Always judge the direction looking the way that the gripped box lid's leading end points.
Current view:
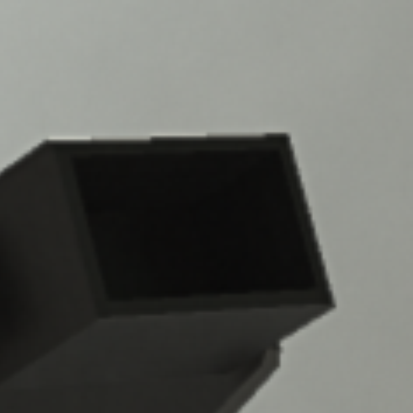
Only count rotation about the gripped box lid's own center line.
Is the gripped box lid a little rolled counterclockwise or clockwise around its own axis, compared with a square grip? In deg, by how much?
clockwise, 11°
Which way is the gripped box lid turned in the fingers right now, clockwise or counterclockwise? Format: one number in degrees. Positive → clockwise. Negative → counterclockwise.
+11
